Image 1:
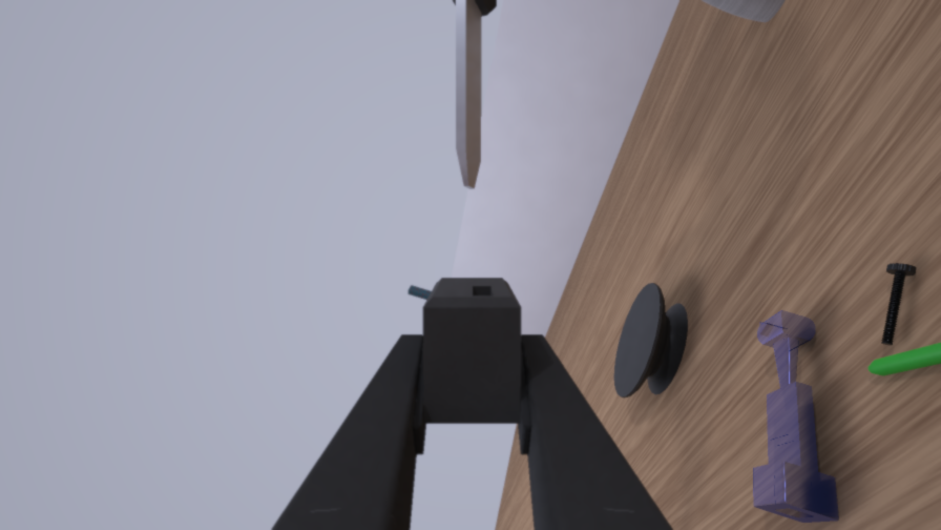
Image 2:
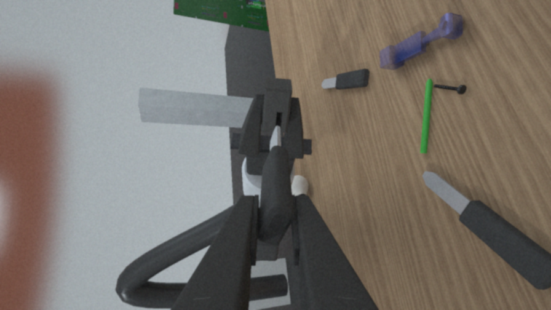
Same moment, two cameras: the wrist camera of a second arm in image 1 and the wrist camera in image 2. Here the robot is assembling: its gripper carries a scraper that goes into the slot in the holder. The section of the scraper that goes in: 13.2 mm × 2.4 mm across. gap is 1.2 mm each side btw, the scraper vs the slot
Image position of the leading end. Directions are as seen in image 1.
(469, 187)

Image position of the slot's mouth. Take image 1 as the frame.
(482, 290)

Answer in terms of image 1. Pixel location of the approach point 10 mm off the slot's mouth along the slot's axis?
(482, 249)

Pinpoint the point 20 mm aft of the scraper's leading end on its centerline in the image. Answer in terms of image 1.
(469, 106)

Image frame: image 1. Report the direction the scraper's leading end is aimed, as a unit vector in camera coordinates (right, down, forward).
[0.00, 1.00, 0.02]

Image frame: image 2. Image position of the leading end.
(275, 130)

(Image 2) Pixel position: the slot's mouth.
(278, 120)

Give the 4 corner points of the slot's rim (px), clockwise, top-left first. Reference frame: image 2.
(276, 111), (282, 112), (280, 129), (275, 129)

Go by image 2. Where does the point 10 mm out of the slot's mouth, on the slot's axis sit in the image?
(278, 126)

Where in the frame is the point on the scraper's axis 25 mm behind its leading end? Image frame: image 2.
(275, 144)

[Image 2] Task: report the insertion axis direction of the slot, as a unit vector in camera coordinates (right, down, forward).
[0.00, -0.55, 0.84]

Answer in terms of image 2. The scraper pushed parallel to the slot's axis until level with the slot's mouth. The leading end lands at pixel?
(275, 115)

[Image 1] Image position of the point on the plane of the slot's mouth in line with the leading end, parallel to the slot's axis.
(469, 287)

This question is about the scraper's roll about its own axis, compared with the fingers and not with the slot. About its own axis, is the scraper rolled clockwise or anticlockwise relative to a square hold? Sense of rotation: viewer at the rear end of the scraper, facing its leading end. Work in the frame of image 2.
clockwise

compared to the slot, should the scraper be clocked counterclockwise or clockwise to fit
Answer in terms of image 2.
counterclockwise

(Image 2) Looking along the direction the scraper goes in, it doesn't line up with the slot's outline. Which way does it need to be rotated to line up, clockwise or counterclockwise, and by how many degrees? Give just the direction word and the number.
counterclockwise 17

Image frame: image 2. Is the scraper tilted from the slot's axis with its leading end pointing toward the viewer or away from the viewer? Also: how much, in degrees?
away, 5 degrees

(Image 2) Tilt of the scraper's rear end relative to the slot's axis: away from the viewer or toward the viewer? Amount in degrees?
toward, 5 degrees

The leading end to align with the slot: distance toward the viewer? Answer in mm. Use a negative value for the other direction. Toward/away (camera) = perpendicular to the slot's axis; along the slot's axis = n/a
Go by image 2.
-5

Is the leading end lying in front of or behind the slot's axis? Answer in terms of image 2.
in front

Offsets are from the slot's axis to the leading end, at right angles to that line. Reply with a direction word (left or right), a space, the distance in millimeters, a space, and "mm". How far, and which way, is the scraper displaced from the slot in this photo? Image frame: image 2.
left 3 mm

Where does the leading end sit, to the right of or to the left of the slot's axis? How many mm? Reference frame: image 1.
left, 3 mm
